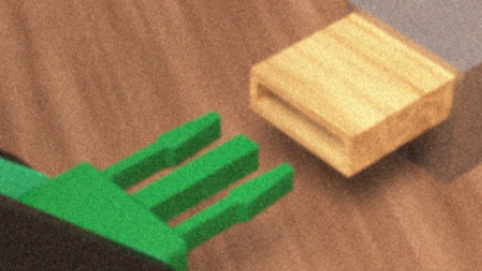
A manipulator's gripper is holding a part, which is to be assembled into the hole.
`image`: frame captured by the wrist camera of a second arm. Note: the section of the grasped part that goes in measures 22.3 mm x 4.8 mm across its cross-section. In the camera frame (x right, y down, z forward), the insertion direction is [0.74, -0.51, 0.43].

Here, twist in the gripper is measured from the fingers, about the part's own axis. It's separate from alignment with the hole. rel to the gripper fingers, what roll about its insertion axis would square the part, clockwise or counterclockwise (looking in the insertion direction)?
counterclockwise
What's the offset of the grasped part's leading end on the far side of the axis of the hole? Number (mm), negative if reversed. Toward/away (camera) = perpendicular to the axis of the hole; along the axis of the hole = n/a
-14.7
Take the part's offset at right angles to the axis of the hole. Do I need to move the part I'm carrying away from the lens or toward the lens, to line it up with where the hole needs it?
I need to move it away from the lens.
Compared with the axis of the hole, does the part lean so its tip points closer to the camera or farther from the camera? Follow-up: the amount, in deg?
0°
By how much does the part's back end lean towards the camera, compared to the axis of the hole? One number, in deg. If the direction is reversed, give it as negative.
0
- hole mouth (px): [298, 122]
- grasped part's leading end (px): [252, 150]
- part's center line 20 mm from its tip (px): [159, 202]
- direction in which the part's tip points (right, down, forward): [0.74, -0.51, 0.44]
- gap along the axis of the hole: 20.6 mm
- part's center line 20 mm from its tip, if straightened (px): [159, 203]
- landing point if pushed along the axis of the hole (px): [341, 99]
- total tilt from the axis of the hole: 0°
